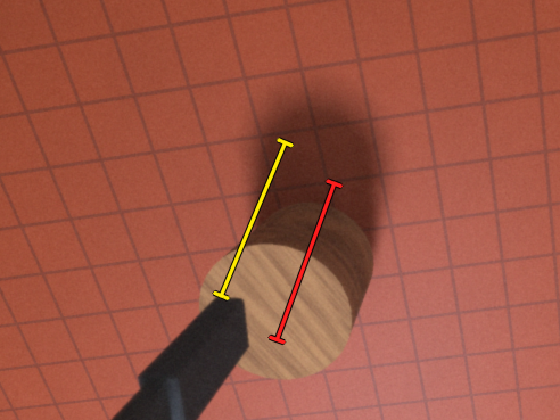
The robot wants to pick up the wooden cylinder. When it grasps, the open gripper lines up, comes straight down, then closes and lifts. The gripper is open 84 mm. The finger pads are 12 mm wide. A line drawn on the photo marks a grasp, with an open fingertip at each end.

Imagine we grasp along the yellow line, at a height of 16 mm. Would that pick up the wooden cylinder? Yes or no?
No
